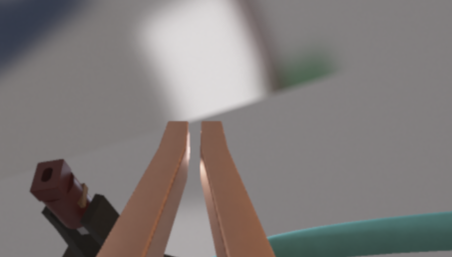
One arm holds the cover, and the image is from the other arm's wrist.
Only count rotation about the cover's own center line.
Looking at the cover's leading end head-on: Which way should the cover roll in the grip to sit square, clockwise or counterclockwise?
clockwise

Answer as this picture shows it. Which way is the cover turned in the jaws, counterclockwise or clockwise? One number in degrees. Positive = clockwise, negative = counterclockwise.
-22

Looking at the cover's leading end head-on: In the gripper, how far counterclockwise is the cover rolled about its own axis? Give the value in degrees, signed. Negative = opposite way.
22

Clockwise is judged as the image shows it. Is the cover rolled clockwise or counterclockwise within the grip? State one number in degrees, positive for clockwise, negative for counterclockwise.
-22
